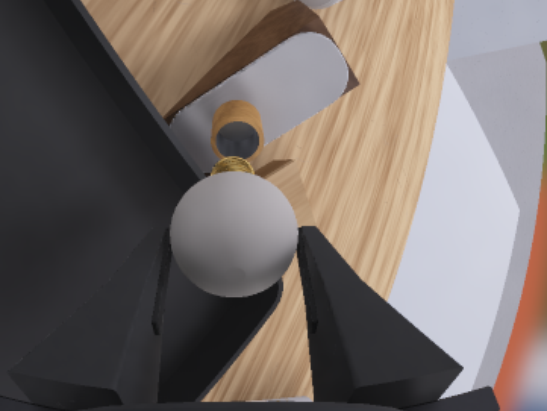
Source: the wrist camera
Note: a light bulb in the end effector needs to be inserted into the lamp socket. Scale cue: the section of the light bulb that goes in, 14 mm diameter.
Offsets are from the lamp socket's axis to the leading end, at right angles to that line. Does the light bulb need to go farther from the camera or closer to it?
Closer to the camera, by 6.5 mm.

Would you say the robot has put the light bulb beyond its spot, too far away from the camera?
Yes

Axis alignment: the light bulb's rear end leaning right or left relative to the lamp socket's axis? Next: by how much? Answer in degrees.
right, 0.3°

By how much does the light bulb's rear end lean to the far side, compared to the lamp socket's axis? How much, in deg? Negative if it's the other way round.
-4.5

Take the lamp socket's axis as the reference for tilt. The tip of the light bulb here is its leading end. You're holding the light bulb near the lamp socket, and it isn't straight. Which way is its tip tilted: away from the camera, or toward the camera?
away

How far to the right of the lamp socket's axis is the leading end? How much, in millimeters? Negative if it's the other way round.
-1.9

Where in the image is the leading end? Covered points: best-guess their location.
(232, 175)

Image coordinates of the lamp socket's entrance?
(237, 141)

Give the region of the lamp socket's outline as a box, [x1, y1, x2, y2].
[215, 121, 259, 160]

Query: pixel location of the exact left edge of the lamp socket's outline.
(215, 141)

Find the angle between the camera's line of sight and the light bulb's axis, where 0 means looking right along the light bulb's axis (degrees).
27.0°

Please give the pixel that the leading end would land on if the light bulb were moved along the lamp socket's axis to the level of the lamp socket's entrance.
(232, 158)
